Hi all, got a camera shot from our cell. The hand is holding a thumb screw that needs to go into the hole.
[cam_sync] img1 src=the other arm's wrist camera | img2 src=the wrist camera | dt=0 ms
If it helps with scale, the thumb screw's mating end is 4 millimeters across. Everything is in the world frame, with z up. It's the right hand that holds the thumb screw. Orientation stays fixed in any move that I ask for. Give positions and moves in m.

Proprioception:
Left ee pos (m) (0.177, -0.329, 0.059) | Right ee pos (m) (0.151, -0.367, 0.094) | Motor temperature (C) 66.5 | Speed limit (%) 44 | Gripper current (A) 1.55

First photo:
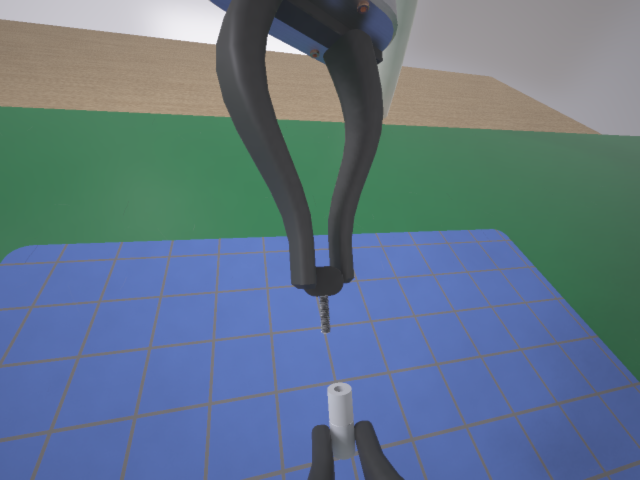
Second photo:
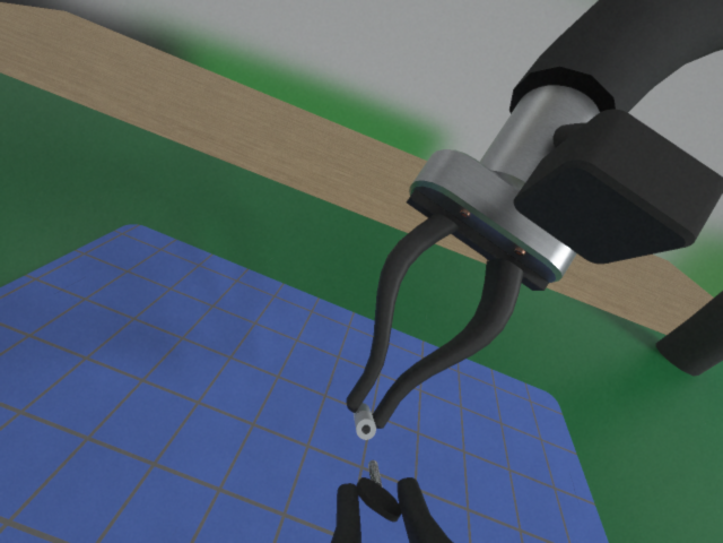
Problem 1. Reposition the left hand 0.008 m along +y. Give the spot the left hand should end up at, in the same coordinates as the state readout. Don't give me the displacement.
(0.177, -0.321, 0.059)
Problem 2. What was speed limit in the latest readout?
44%
